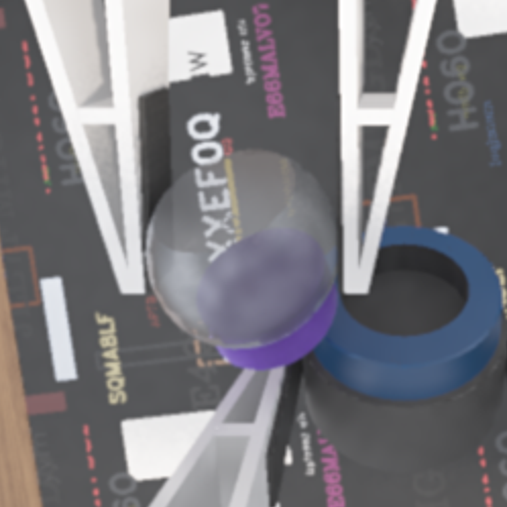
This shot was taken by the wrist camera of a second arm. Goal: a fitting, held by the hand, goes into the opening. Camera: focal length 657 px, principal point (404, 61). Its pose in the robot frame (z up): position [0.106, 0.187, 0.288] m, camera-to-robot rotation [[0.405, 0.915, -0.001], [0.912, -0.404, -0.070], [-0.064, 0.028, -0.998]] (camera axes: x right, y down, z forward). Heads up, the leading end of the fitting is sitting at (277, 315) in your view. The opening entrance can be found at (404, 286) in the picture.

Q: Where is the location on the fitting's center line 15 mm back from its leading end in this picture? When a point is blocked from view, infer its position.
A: (251, 255)

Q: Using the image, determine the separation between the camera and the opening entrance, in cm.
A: 13.2 cm

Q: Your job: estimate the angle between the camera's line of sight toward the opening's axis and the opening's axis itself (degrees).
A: 48

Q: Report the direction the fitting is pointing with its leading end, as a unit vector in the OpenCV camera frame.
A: [0.19, 0.84, 0.51]

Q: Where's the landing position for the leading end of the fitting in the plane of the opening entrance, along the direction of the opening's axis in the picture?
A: (279, 330)

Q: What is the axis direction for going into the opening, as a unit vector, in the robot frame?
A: [0.84, -0.40, -0.37]

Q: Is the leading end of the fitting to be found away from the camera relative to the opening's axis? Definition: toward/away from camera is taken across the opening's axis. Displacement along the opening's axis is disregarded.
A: No

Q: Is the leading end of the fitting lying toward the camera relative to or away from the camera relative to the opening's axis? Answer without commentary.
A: Toward

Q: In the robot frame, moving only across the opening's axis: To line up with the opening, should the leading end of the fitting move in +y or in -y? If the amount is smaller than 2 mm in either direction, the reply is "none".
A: +y

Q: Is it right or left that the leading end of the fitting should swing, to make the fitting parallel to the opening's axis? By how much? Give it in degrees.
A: 12° left

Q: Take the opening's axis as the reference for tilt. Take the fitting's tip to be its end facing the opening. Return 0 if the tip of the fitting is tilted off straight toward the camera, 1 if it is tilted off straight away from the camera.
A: 1

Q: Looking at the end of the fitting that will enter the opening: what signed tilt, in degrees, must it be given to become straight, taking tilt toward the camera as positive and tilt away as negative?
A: 7°

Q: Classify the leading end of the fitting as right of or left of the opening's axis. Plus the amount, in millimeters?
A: 23.0 mm left

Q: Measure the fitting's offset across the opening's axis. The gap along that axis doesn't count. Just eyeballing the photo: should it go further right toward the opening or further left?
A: It should go further right.

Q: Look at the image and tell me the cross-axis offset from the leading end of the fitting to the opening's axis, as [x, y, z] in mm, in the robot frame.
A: [4.9, 21.0, -11.5]
